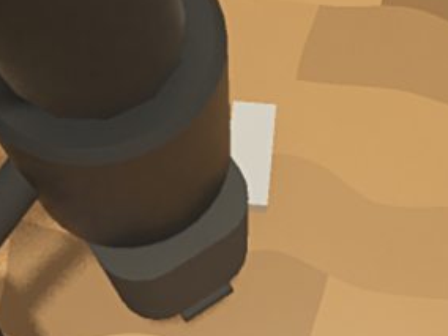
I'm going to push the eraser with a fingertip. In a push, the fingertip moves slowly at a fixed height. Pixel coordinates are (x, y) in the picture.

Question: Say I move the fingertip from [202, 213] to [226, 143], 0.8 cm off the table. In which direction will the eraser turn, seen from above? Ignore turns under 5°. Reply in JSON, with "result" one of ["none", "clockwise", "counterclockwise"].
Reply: {"result": "none"}
